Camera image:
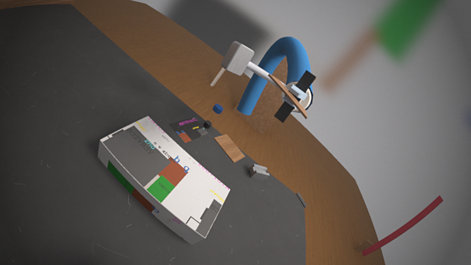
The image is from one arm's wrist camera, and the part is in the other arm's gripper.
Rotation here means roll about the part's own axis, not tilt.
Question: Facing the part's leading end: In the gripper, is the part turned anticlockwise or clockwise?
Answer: Clockwise
